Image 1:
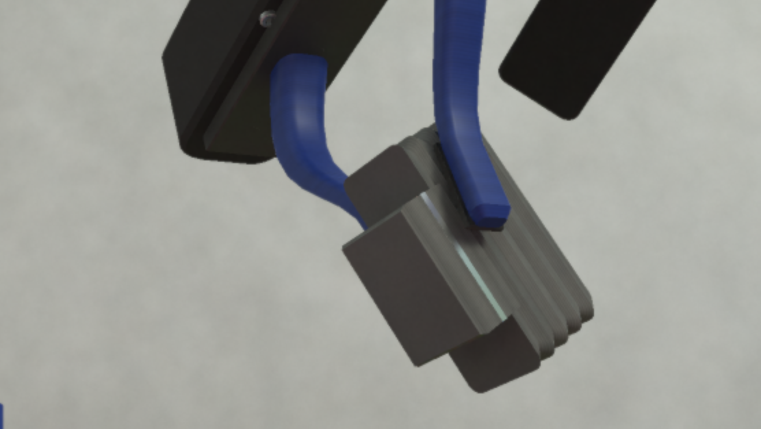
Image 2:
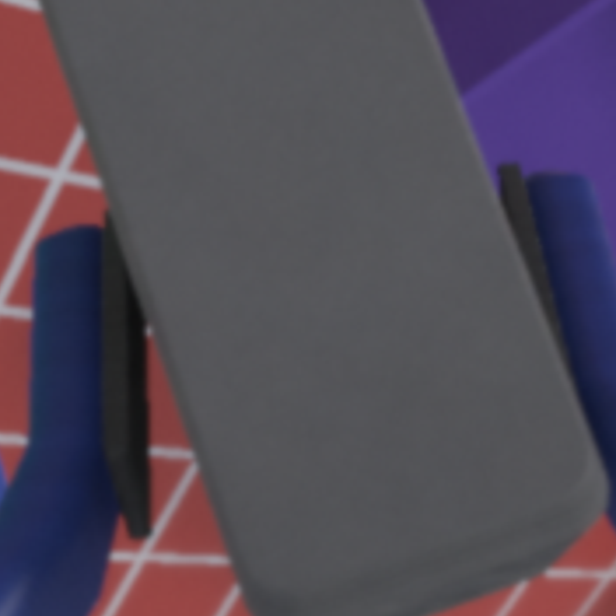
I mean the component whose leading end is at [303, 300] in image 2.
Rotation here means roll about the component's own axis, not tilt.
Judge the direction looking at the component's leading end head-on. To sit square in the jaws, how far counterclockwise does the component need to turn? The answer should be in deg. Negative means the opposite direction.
12.5

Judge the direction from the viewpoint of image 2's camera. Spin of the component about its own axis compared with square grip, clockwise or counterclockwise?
Counterclockwise

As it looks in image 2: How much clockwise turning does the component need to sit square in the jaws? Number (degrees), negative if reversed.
12.5

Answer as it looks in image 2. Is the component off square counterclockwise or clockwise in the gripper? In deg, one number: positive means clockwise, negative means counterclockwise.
-12.5
